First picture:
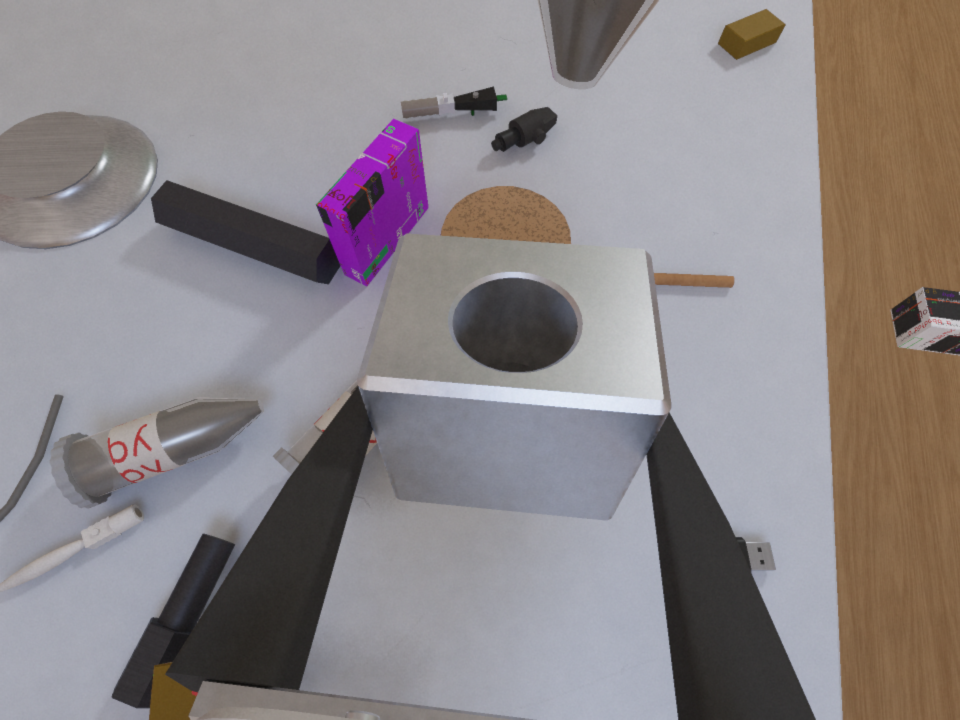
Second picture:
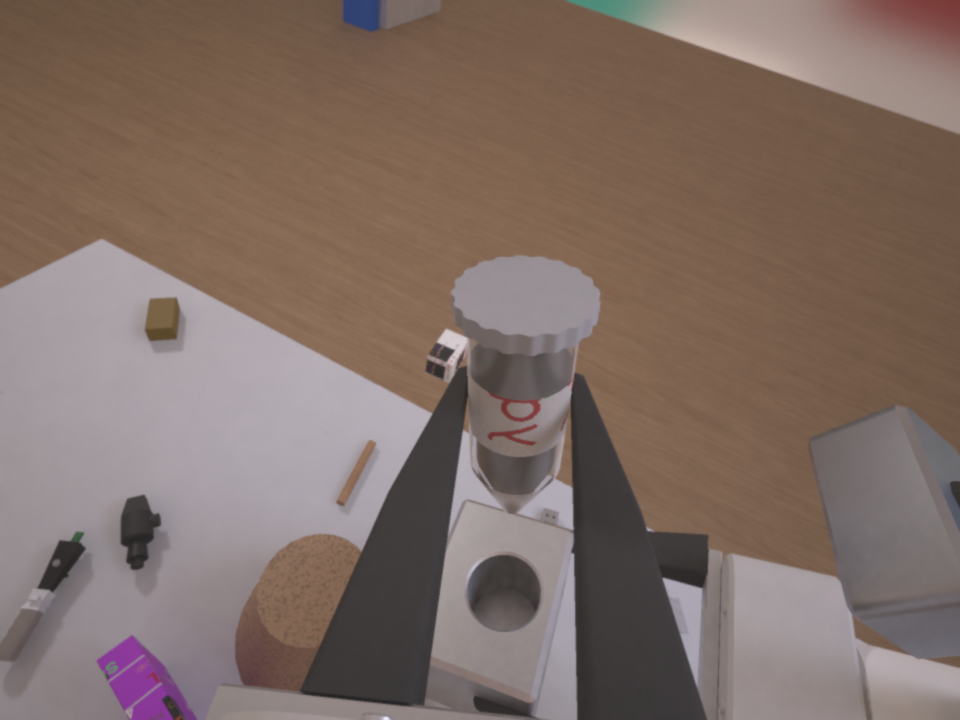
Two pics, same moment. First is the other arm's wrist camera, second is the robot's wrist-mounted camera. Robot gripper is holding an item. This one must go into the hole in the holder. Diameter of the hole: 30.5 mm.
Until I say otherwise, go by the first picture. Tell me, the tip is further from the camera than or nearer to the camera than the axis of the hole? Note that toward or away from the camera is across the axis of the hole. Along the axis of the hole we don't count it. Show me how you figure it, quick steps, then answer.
The first picture: tip at x=574, y=77, hole at x=515, y=318
The second picture: tip at x=512, y=505, hole at x=503, y=589
Let g be the gap along the axis, d the offset away from the first picture's camera, and s the offset to the right in the first picture
s ≈ 6.4 mm
In the first picture it looks 37.2 mm out along the axis: 0.66 g + 0.75 d - 0.03 s = 37.2
In the second picture it looks 3.1 mm across the axis (right is positive): -0.94 d + 0.34 s = 3.1
Solving: g = 57.8 mm, d = -1.0 mm
Answer: nearer
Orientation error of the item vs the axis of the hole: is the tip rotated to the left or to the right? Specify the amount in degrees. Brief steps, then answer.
Tip at x=574, y=77
10 mm back along its center line: x=592, y=3
If it were straight, that would be at x=585, y=2
The difference has a component of 7.0 px to the right
At about 7.34 px/mm, that's 7.0 / 7.34 = 1.0 mm
Its tail end leans asin(1.0 / 10) = 6° that way, so its tip points to the left
Answer: left, 6 deg
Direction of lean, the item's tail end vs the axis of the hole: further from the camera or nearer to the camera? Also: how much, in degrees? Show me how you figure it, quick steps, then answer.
Tip at x=574, y=77
10 mm back along its center line: x=592, y=3
If it were straight, that would be at x=585, y=2
The difference has a component of 0.0 px nearer to the camera
At about 2.82 px/mm, that's 0.0 / 2.82 = 0.0 mm
Its tail end leans asin(0.0 / 10) = 0° that way
Answer: 0 deg
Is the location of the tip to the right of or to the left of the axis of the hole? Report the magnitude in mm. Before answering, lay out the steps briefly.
Tip at x=574, y=77, hole at x=515, y=318
Gap along the axis ≈ 57.4 mm
Pushed straight in, it lands at x=541, y=324
Its miss has a component of 26.7 px to the right
Scale that way ≈ 4.17 px/mm
Offset = 26.7 / 4.17 = 6.4 mm
Answer: right, 6.4 mm
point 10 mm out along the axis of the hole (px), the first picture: x=517, y=289
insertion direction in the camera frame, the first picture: [0.00, 0.60, 0.80]
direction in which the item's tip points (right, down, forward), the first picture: [-0.09, 0.59, 0.80]
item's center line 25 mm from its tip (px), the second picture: x=515, y=457
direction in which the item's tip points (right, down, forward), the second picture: [0.00, 0.77, 0.64]
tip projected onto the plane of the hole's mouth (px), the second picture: x=511, y=575
